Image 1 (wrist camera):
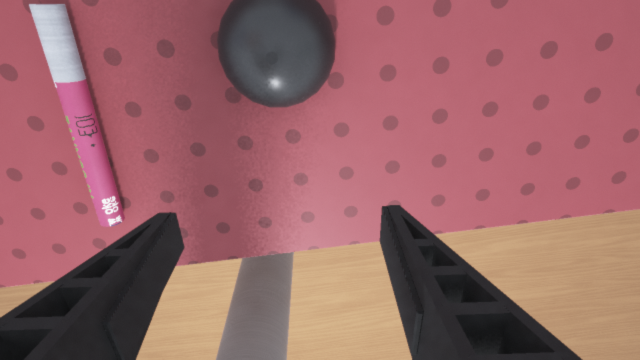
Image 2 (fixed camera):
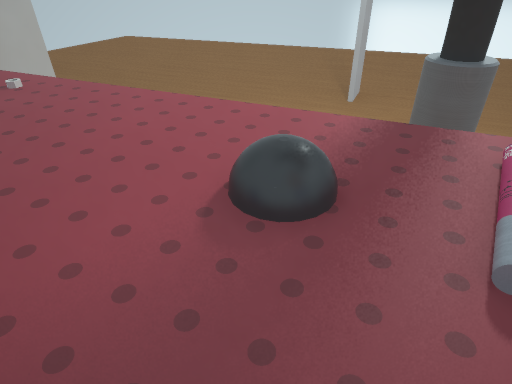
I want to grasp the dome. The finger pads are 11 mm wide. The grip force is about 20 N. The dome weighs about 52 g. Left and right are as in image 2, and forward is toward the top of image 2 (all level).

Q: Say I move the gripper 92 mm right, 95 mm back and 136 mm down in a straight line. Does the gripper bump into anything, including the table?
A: No
